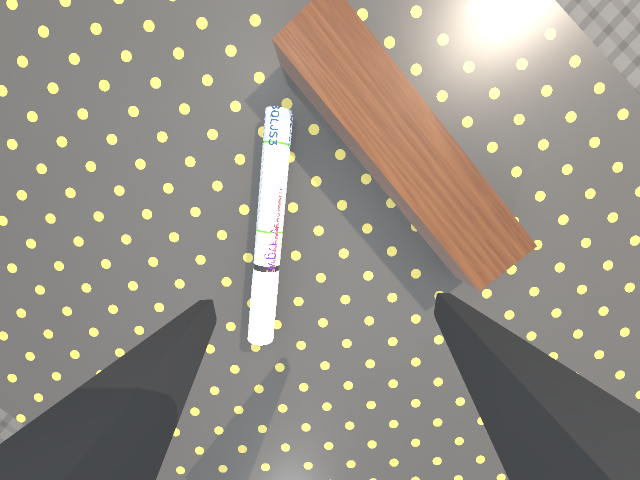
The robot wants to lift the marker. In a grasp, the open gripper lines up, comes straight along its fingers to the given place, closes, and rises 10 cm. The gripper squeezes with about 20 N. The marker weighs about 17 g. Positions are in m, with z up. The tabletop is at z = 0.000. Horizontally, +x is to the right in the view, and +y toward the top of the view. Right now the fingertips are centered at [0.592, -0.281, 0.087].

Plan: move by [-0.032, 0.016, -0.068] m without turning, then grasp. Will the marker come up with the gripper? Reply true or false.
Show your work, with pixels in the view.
Open fingertips: [200, 237] and [333, 233]
Their height above the table: 0.019 m
Way in: clear.
Between the pads: nothing. They close 0.002 m short of it.
Answer: false
